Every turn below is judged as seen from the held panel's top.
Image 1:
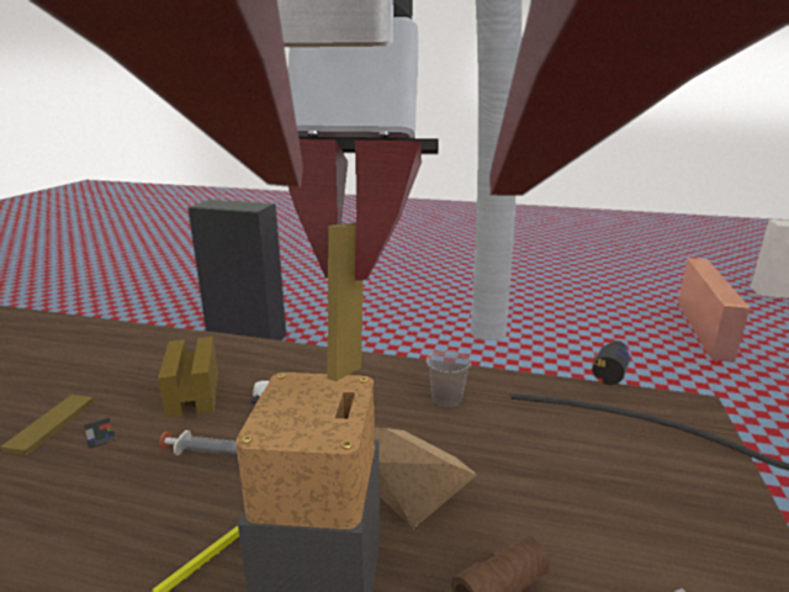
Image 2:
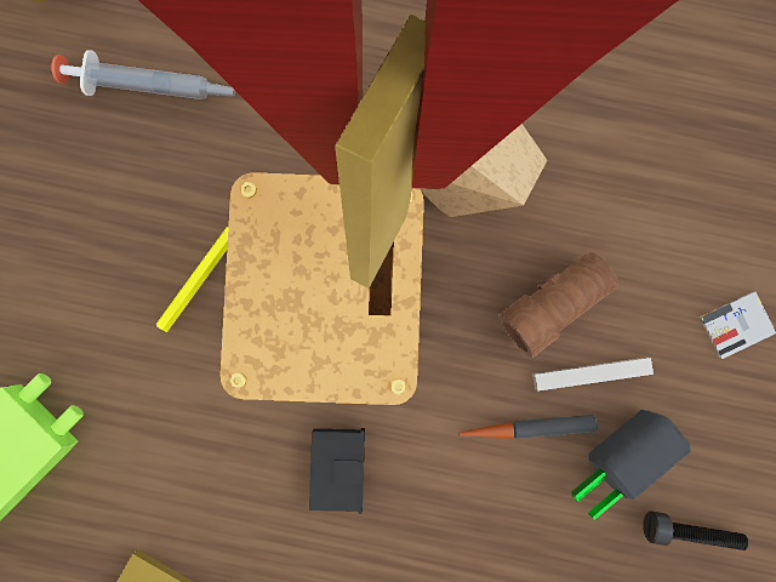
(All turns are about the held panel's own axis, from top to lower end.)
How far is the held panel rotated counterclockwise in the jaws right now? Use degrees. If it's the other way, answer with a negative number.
-25
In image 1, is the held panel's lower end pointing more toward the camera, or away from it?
away
